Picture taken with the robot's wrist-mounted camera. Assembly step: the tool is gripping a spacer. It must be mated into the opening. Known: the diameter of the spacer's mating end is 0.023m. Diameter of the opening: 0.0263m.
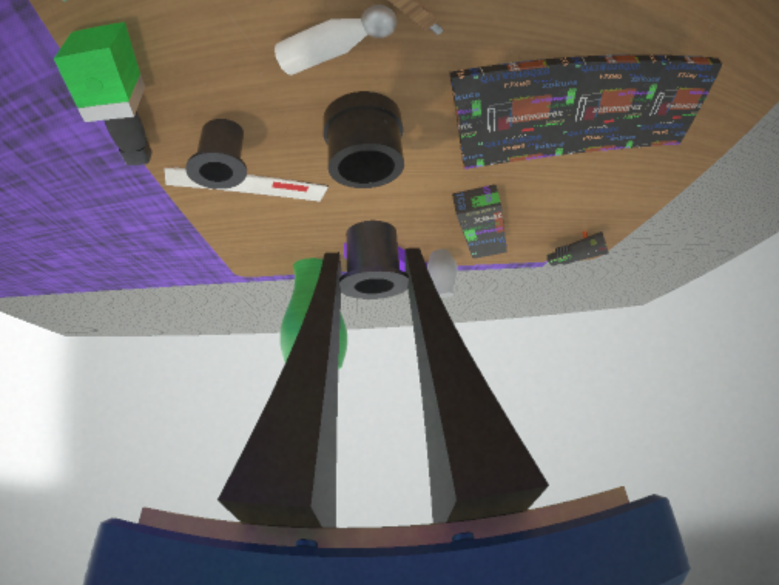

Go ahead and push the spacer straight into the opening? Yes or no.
No. Swing the spacer's rear end 4° further from the camera, pivoting on its leading end. Shift the spacer 10.5 mm nearer to the camera. Then slide it straight in.

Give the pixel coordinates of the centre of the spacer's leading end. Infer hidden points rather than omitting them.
[371, 233]

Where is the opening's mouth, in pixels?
[366, 167]

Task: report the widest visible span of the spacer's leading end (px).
51

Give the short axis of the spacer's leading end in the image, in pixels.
25

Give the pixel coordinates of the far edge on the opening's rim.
[367, 183]

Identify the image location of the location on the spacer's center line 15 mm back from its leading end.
[372, 263]

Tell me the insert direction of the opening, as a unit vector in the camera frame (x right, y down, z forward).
[-0.05, -0.95, 0.32]

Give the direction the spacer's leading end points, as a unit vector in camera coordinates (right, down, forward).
[-0.03, -0.92, 0.38]

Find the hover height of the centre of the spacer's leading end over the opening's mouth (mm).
29.2

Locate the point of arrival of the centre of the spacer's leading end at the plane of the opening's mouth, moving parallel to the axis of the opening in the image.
[366, 180]
